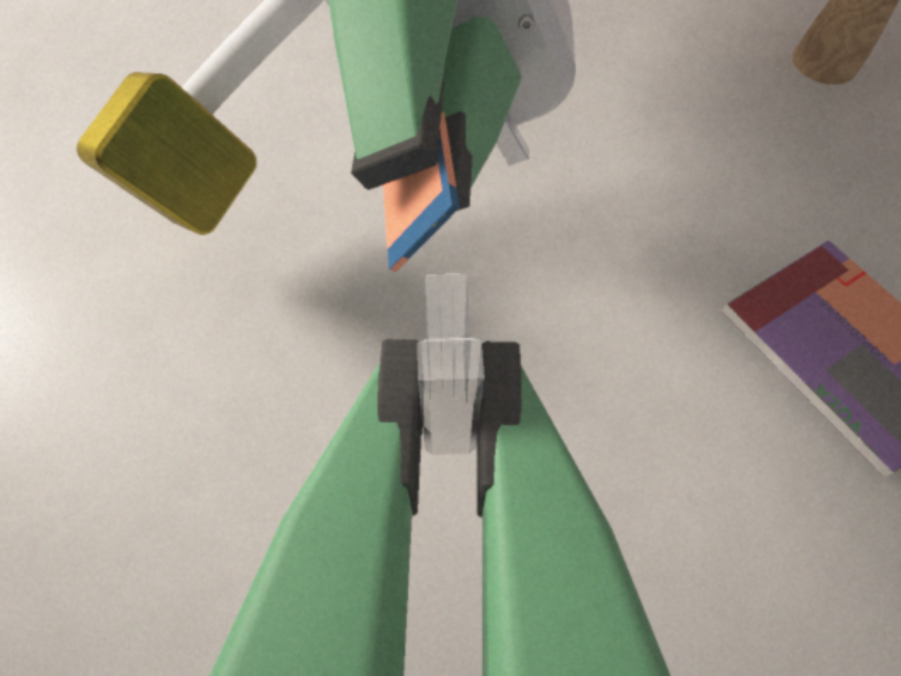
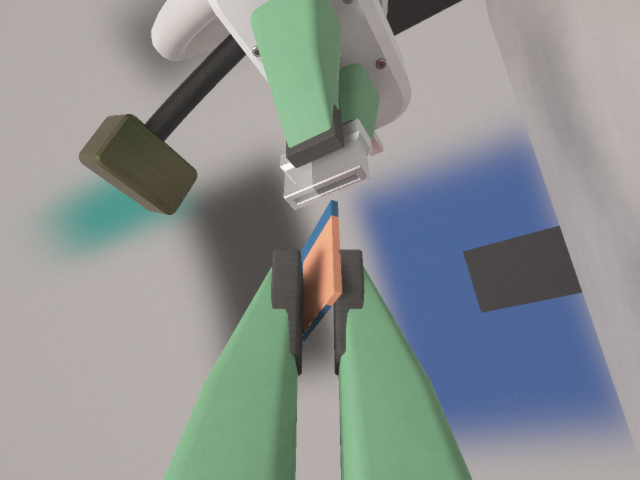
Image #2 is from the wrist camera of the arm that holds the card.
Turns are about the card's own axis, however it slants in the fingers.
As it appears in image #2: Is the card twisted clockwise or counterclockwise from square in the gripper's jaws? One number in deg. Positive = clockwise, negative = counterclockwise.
+22.8

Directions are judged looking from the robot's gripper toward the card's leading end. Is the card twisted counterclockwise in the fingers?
no

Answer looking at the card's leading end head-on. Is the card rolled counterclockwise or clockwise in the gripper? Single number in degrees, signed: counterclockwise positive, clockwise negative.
+22.8

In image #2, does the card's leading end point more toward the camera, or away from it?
away
